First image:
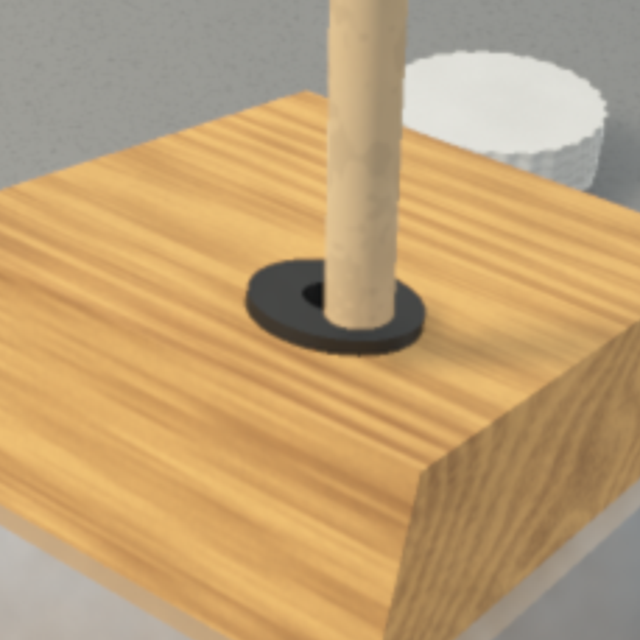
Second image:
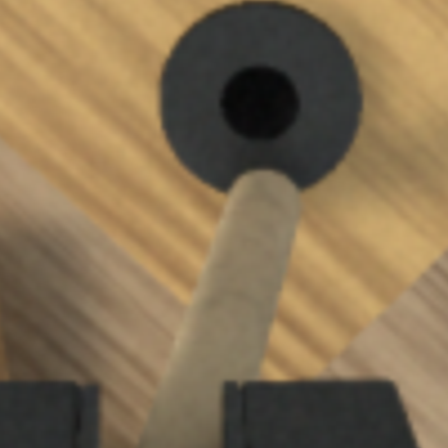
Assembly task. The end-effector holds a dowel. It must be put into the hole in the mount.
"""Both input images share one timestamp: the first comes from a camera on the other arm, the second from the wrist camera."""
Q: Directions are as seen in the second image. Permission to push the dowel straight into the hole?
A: No. Tilt the dowel's rear end 8.2° to the right, pivoting on its leading end. Move the dowel 8 mm toward the viewer. Then push it straight in.
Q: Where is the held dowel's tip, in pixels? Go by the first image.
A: (359, 312)
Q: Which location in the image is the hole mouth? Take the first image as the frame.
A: (336, 297)
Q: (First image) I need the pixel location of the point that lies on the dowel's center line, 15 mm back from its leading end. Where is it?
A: (363, 154)
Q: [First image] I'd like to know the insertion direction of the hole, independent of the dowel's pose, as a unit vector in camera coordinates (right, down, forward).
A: [-0.12, 0.81, 0.58]
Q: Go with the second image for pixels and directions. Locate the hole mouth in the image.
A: (260, 103)
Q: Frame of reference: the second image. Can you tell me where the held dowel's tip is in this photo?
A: (265, 204)
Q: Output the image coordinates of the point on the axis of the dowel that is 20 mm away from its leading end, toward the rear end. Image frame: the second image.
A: (234, 304)
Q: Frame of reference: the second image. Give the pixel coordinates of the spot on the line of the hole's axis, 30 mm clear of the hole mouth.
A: (270, 240)
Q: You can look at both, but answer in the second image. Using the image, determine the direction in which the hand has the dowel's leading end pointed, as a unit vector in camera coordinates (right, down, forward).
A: [0.18, -0.17, 0.97]
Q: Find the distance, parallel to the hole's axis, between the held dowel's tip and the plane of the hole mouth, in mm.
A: 3 mm
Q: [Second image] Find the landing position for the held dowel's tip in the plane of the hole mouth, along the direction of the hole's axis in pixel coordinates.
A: (264, 193)
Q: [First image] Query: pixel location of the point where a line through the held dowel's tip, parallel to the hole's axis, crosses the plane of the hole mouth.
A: (354, 337)
